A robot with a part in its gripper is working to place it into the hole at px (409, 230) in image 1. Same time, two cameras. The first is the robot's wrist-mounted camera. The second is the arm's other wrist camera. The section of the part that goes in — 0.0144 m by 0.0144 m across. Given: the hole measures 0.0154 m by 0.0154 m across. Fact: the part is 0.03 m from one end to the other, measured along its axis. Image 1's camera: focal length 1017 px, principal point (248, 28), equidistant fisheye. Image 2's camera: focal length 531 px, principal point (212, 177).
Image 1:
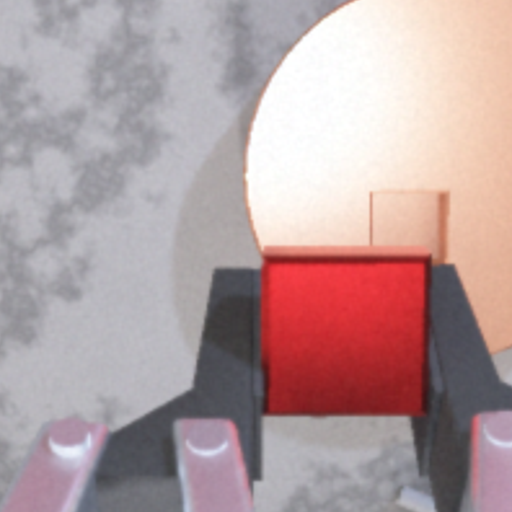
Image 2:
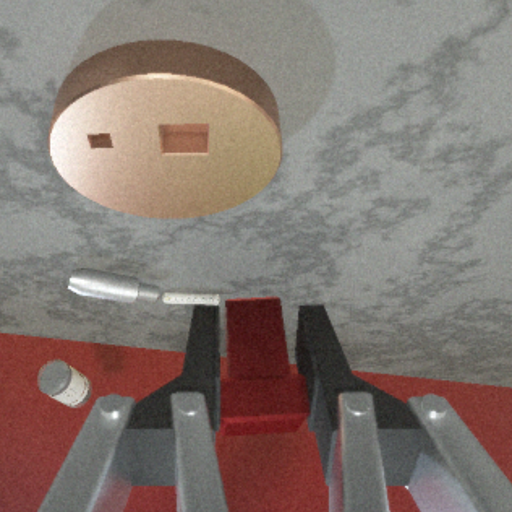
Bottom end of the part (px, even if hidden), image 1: (338, 292)
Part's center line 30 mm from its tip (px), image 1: (346, 339)
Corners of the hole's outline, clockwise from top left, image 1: (372, 193), (446, 192), (445, 265), (372, 267)
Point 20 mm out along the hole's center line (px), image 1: (425, 245)
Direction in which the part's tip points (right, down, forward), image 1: [0.06, 0.07, 1.00]
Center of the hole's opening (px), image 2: (184, 140)
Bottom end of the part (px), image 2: (250, 306)
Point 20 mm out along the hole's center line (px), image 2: (183, 190)
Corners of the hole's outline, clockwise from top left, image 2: (159, 125), (207, 124), (207, 154), (163, 154)
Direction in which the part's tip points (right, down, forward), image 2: [-0.06, -0.83, 0.56]
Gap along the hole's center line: 59 mm
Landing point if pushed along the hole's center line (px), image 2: (241, 138)
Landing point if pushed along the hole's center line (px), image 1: (316, 235)
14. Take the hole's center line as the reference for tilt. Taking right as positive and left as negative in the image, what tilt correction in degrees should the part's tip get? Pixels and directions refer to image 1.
-3°
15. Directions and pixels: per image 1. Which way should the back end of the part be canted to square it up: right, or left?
It should be canted right.
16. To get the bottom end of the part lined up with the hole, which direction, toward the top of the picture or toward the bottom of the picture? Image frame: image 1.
Up
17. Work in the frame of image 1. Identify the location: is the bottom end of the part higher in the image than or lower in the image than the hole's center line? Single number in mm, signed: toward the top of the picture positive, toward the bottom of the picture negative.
-1
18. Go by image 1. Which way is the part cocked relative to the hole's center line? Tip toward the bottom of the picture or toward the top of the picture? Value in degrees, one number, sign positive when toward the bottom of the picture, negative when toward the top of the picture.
1
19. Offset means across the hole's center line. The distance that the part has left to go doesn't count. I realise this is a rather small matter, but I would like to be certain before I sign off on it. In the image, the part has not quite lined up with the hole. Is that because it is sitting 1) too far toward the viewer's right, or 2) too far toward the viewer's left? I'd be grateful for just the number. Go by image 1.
2
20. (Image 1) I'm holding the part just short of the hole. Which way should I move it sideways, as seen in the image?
Right.
